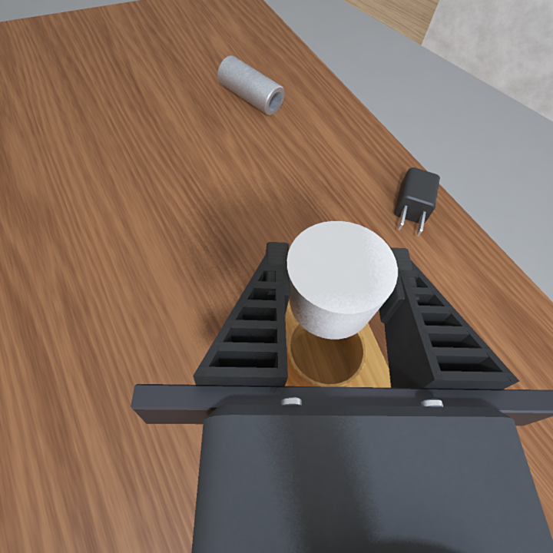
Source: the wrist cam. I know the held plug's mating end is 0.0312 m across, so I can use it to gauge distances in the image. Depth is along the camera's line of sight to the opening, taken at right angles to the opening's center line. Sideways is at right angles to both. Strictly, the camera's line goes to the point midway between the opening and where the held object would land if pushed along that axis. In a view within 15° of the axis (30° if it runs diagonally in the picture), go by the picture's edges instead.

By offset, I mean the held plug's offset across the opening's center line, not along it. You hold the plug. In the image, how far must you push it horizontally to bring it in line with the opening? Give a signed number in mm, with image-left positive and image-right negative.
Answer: -7.1 mm
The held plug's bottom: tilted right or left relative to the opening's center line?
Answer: right
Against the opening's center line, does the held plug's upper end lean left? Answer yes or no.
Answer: yes
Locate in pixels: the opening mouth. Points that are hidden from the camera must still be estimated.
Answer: (327, 347)
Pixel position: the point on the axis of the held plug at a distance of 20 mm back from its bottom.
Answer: (340, 269)
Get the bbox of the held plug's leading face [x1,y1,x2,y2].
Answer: [289, 265, 372, 338]
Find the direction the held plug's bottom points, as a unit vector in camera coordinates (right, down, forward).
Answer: [-0.04, 0.53, 0.85]
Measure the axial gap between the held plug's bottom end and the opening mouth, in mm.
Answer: 39.2 mm
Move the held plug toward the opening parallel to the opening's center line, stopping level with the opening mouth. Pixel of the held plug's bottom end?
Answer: (312, 339)
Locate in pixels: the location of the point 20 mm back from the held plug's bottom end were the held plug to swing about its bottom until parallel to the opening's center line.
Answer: (344, 270)
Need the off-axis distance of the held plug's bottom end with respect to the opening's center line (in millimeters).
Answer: 7.1 mm
